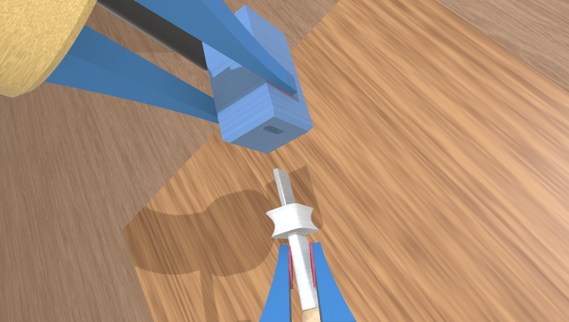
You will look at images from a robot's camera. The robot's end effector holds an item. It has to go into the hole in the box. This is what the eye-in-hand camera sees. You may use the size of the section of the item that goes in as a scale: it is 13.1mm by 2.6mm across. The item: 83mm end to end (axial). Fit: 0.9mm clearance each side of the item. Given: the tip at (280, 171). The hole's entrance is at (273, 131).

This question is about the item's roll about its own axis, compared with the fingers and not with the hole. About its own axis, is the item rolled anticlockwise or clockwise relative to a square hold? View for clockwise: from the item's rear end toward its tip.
Anticlockwise
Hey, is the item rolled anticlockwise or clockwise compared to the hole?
Clockwise
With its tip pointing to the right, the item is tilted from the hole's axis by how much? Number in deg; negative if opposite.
0
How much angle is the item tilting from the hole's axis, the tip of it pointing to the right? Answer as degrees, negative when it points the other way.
0
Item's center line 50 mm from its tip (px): (306, 274)
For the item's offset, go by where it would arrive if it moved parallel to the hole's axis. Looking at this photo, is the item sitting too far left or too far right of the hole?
It's sitting too far left.
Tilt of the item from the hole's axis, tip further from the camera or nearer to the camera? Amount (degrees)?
Nearer, 2°
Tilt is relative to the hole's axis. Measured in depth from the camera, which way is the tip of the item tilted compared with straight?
Toward the camera
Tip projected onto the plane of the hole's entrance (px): (269, 130)
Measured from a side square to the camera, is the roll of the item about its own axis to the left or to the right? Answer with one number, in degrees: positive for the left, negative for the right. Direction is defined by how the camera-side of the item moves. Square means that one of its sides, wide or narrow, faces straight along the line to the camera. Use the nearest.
+21
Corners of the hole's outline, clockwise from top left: (261, 129), (268, 125), (285, 132), (279, 136)
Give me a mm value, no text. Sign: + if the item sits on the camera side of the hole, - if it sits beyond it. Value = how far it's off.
1.8
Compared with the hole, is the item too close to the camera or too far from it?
Too close
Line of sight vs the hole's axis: 64°
